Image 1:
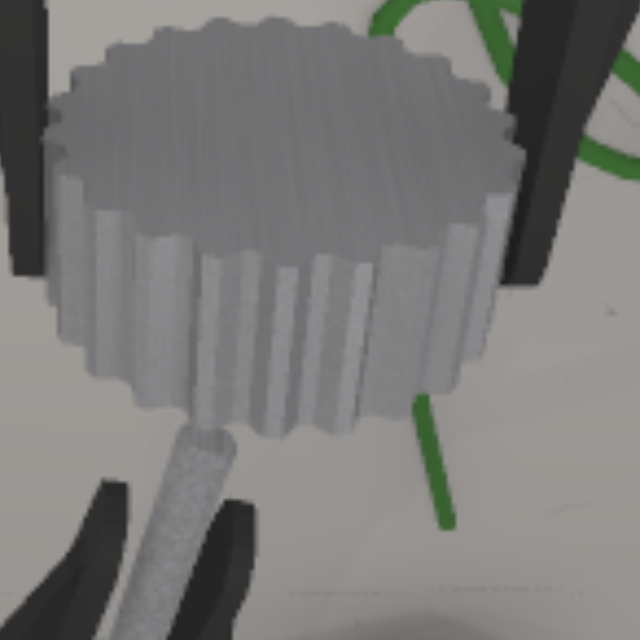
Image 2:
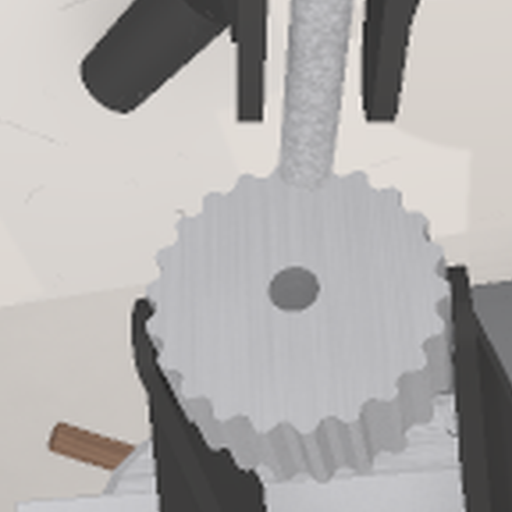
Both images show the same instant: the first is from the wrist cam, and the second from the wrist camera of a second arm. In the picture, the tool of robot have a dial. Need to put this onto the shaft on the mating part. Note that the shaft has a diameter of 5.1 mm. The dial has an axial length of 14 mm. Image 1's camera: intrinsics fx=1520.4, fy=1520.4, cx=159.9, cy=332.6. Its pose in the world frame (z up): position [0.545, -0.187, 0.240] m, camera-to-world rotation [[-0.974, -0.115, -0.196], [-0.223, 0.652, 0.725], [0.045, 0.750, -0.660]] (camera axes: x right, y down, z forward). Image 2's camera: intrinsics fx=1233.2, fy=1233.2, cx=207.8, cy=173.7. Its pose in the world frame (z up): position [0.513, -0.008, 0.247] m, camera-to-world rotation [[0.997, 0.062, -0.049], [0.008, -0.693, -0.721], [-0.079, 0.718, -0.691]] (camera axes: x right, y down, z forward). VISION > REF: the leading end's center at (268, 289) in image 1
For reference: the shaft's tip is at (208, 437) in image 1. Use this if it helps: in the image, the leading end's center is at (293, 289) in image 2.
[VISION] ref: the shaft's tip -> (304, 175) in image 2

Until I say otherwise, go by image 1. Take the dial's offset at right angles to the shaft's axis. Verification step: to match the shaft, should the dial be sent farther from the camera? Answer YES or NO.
YES

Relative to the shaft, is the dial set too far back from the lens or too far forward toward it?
Too far forward toward the lens, 1.4 mm.
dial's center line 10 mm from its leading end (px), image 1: (278, 174)
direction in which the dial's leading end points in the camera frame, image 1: [-0.02, 0.78, 0.62]
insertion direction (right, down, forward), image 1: [-0.22, 0.72, 0.66]
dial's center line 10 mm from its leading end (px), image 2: (306, 331)
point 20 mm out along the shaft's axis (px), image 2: (293, 289)
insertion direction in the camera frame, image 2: [0.00, -0.62, -0.78]
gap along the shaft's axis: 17.6 mm
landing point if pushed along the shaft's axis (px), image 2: (304, 187)
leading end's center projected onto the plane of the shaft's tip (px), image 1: (210, 450)

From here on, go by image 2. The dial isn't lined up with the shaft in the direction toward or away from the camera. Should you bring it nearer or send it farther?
Farther
